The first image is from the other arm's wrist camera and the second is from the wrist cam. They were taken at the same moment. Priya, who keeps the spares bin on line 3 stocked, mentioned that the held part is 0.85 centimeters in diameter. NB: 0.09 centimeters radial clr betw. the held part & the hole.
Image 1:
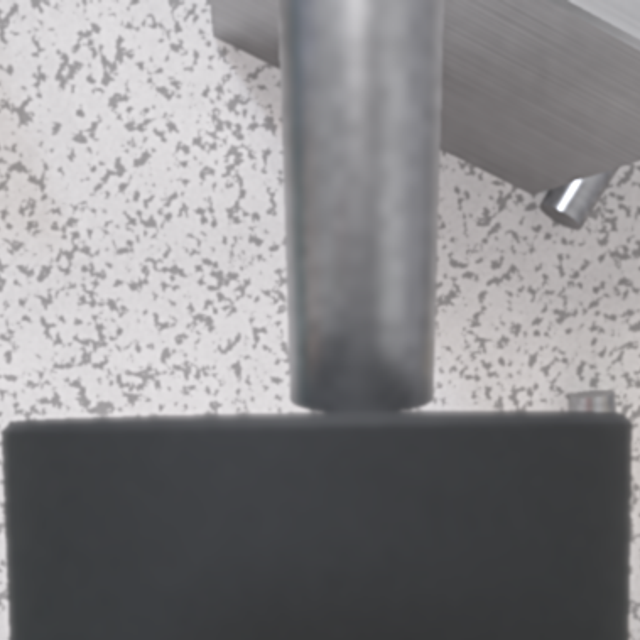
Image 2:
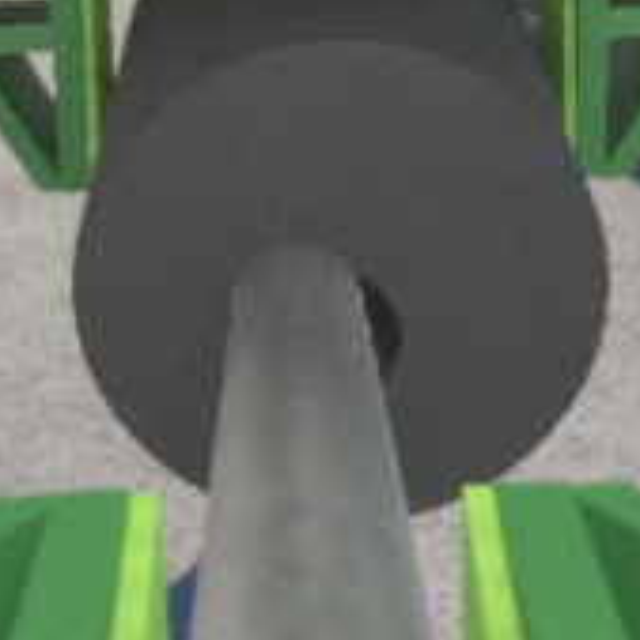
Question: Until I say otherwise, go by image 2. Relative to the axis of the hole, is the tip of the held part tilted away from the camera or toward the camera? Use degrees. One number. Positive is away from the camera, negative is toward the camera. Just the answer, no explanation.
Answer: +15
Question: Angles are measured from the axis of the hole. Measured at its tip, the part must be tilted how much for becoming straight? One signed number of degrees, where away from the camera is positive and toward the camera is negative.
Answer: -15°
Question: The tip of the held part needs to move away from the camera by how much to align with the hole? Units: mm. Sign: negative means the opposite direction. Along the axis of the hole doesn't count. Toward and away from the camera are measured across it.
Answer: +3.0
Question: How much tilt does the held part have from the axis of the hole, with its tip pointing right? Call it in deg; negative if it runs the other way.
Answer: 0
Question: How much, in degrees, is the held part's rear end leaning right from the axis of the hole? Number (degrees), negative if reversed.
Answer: 0
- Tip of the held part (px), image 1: [361, 397]
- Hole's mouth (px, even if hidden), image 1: [333, 419]
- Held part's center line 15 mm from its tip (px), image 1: [360, 124]
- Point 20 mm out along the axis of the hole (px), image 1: [330, 93]
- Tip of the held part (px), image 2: [297, 307]
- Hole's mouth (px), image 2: [322, 338]
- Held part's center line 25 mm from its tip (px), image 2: [301, 404]
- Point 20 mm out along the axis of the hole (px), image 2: [330, 503]
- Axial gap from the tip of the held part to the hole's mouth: 1.2 mm
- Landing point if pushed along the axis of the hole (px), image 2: [297, 298]
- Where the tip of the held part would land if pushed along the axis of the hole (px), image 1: [361, 418]
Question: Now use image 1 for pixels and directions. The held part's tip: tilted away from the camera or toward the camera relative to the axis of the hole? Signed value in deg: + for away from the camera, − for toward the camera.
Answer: +15
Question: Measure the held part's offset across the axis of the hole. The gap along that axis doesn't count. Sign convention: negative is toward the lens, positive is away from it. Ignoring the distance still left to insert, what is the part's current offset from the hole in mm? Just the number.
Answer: -3.0
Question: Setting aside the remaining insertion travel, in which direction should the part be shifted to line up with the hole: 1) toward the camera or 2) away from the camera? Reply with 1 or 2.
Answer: 2
